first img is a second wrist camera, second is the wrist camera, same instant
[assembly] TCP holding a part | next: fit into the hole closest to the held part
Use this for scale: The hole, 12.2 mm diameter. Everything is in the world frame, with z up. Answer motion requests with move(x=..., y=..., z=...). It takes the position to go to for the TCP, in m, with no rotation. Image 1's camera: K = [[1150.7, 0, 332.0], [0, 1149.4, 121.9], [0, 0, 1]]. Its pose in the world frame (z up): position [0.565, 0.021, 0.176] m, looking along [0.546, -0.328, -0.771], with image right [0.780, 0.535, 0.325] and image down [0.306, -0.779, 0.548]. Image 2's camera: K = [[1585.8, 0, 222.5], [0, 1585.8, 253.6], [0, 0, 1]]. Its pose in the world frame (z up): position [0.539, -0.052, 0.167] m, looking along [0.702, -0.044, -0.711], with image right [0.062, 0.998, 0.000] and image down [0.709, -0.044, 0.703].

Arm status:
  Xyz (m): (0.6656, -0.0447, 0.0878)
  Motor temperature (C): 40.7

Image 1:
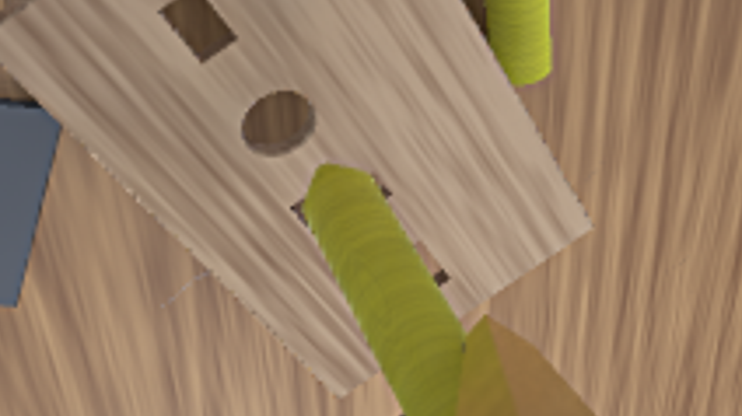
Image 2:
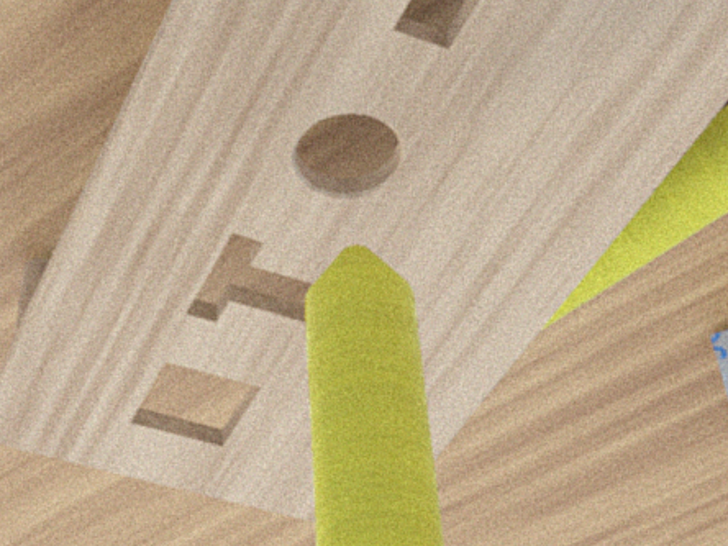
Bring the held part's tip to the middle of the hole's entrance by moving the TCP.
move(x=0.6608, y=-0.0448, z=0.0763)
